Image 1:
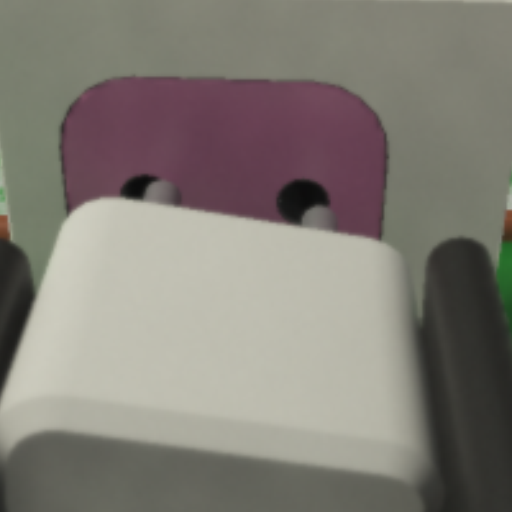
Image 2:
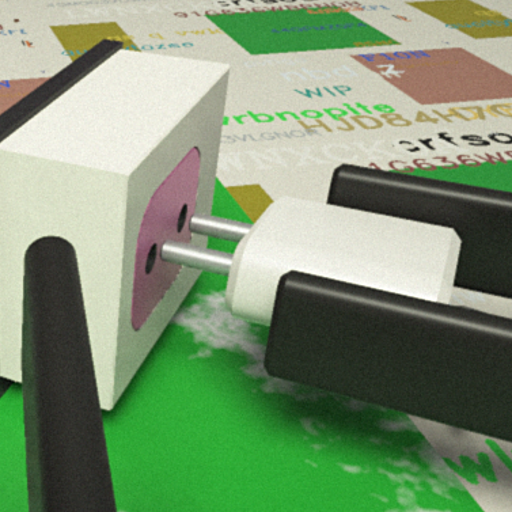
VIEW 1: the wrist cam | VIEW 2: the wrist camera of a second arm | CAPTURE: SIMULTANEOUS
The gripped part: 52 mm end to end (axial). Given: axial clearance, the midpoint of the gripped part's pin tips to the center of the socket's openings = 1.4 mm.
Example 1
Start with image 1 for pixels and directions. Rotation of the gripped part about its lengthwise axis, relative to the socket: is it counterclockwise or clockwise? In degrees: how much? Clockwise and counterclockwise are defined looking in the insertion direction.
clockwise, 9 deg
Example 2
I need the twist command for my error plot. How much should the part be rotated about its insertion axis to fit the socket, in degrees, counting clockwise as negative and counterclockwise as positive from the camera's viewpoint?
9°
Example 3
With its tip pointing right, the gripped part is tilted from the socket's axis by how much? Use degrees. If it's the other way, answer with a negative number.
0
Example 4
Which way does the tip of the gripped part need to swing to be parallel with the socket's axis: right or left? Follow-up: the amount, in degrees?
0 deg
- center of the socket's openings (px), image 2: (167, 237)
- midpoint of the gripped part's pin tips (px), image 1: (242, 207)
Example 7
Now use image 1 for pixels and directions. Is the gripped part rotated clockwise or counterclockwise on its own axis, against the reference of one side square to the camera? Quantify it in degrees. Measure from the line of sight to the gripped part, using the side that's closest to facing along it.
clockwise, 4 deg
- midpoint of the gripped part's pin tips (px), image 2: (177, 235)
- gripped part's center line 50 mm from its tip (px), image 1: (216, 496)
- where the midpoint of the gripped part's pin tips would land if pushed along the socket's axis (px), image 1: (242, 201)
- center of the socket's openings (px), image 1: (224, 200)
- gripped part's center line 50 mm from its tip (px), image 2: (437, 293)
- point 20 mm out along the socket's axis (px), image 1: (214, 290)
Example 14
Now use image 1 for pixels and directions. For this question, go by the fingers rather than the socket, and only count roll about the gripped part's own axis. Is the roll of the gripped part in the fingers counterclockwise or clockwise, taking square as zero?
clockwise
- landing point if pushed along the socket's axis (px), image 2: (170, 233)
